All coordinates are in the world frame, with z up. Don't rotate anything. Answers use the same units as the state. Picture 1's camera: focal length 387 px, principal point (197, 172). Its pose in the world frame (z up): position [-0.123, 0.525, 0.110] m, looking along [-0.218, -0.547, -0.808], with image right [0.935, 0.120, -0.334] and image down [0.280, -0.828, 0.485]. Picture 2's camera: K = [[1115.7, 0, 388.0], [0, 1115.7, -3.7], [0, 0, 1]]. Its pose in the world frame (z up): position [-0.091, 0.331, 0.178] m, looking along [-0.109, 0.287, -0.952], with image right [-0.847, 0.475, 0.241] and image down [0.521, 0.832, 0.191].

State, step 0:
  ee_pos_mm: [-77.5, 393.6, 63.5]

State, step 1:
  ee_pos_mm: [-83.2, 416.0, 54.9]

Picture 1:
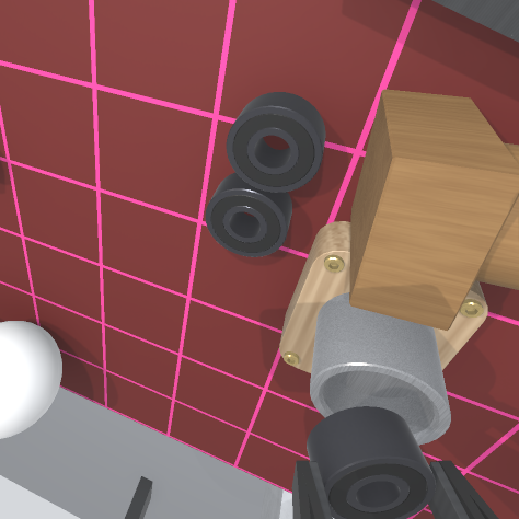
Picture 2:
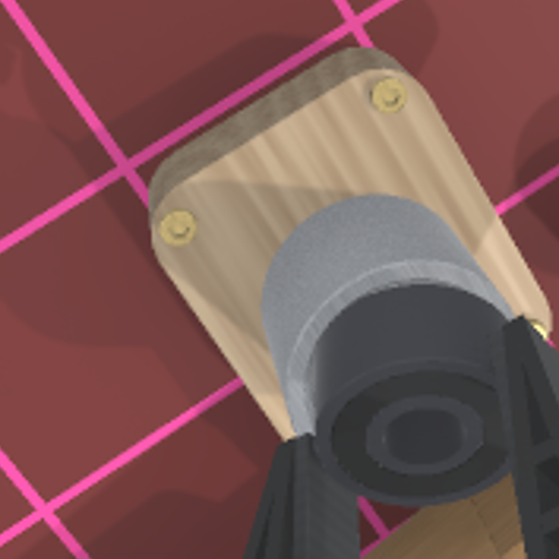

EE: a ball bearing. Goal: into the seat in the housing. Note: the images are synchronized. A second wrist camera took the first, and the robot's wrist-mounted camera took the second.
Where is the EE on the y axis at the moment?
416.0
